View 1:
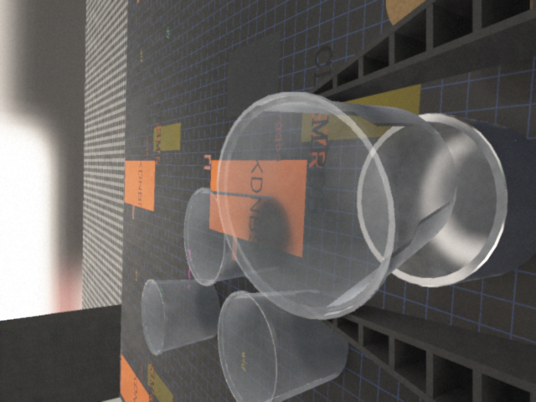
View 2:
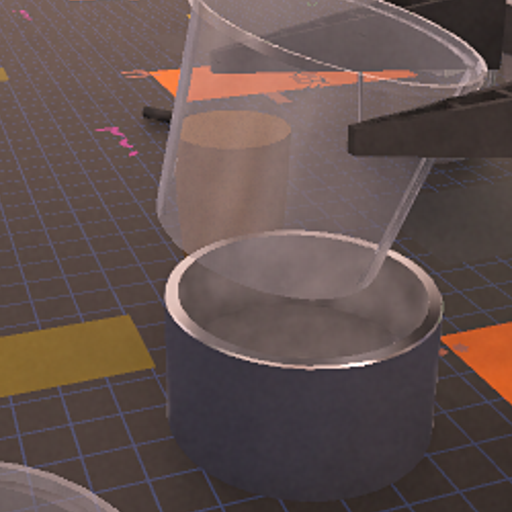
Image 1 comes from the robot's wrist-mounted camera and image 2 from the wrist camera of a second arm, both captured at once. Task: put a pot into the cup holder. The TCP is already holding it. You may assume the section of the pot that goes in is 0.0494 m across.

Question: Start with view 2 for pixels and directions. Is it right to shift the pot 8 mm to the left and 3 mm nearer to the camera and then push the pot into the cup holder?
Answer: No. That move goes the wrong way. Tilt the pot's tail end 15 degrees to the left and 4 degrees further from the camera, pivoting on its leading end. Move the pot 8 mm to the right and 3 mm nearer to the camera. Then guide it straight in.
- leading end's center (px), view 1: x=382, y=181
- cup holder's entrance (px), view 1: x=418, y=199
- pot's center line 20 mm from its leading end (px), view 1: x=349, y=191
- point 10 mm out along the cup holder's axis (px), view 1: x=399, y=199
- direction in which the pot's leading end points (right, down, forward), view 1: [0.69, -0.18, 0.70]
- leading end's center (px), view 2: x=267, y=228
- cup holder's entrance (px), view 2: x=301, y=288
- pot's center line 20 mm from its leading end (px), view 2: x=294, y=147
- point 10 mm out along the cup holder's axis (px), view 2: x=302, y=247
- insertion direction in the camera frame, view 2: [0.02, 0.94, 0.34]
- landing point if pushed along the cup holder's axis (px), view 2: x=266, y=280
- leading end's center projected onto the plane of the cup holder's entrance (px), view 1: x=406, y=182
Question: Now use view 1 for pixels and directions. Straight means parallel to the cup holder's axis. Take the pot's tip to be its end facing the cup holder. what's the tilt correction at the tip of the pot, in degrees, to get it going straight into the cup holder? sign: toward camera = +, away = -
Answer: +12°
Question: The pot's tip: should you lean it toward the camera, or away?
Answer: toward
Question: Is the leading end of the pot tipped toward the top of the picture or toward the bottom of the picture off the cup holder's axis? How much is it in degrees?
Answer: up, 10 degrees
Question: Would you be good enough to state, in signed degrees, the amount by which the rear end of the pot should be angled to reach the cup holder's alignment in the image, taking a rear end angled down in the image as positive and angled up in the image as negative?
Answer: -10°
